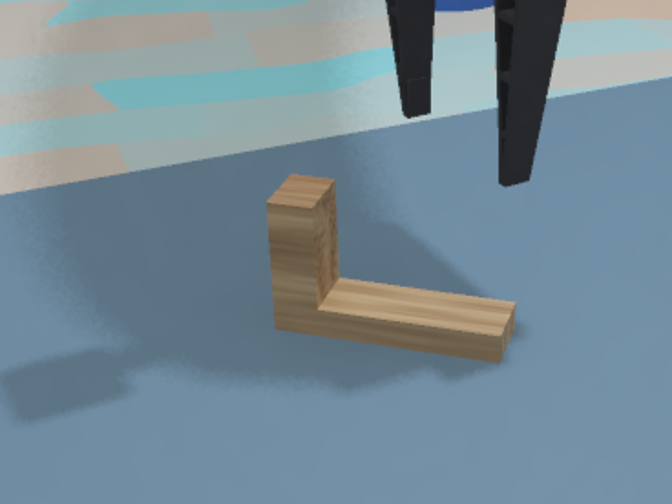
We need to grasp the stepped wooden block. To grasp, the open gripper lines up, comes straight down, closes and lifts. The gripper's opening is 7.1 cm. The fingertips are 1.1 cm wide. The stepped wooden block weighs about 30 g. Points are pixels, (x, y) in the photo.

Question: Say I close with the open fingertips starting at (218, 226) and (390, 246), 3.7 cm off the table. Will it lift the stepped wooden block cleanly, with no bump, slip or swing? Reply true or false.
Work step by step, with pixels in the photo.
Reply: Way in: clear.
The fingers overlap it by 2.0 cm from their tips.
Width at the pads: 1.8 cm
Once gripped, the pads press on it head-on.
Weight: about 30 g
Center of mass: (356, 284), 2.1 cm horizontally from the middle of where it's gripped
The pads can hold that.
Answer: true
